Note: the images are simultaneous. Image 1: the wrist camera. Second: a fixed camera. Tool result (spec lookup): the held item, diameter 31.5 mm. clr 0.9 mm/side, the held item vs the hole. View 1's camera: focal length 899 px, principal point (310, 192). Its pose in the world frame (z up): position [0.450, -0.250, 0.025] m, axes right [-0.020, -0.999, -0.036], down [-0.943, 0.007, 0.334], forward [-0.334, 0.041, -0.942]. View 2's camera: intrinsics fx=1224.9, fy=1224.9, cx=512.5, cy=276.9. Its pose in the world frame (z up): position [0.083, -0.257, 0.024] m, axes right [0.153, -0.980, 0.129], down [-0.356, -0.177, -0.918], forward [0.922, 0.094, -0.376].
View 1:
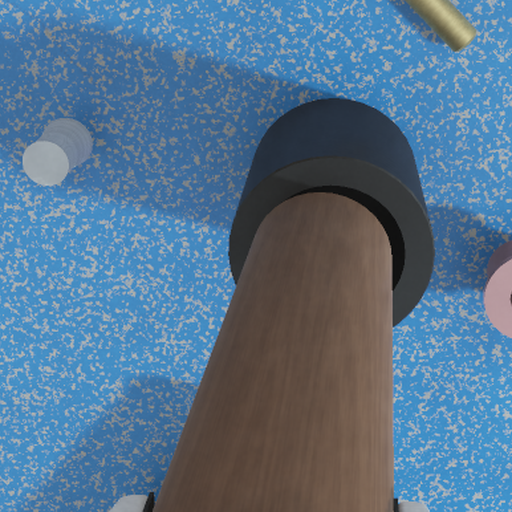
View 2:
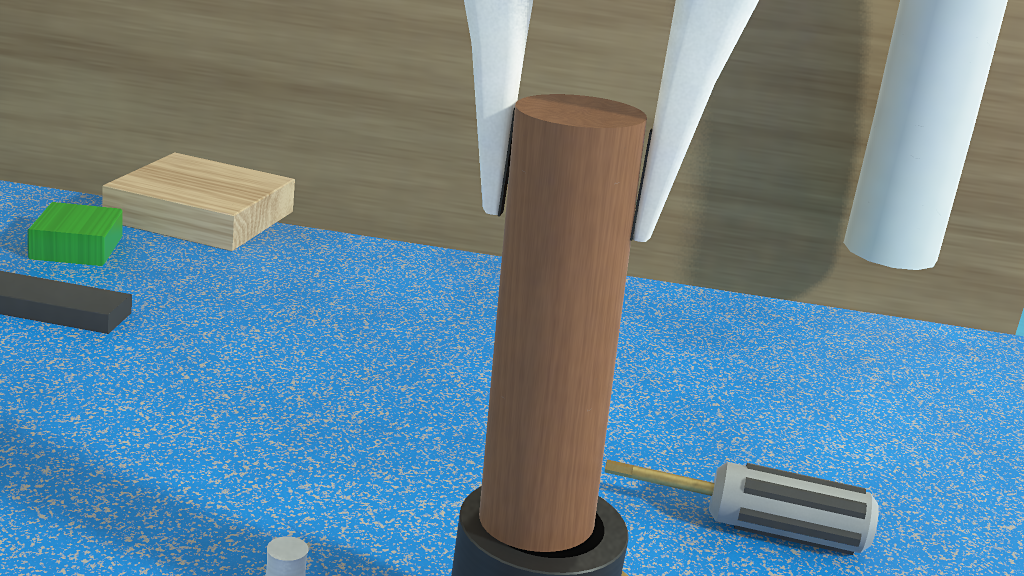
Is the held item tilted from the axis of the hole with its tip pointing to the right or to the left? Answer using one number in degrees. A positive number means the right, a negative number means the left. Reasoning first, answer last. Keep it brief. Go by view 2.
Tip at (536, 518)
50 mm back along its center line: (554, 352)
If it were straight, that would be at (563, 354)
The difference has a component of 8.8 px to the left
At about 3.89 px/mm, that's 8.8 / 3.89 = 2.3 mm
Its tail end leans asin(2.3 / 50) = 3° that way, so its tip points to the right
So: 3
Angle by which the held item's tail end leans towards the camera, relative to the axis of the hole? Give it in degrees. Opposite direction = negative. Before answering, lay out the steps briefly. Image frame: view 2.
If it were straight, the held item would be seen about 57° from end-on
It's seen about 57° from end-on
Its tail end leans 57 - 57 = 0°
So: 0
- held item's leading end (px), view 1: (321, 258)
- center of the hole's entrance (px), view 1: (331, 255)
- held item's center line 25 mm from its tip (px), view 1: (312, 308)
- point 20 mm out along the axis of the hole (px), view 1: (329, 294)
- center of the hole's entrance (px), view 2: (544, 521)
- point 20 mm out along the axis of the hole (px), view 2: (554, 458)
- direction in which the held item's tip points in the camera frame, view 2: [-0.09, 0.93, 0.37]
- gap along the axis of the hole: 0.9 mm
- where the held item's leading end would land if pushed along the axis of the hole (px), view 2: (536, 520)
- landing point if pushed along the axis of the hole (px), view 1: (321, 256)
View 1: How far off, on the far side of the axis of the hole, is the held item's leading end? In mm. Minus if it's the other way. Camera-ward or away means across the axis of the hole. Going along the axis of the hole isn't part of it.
0.6
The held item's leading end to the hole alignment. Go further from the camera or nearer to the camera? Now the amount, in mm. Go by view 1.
nearer, 0.6 mm
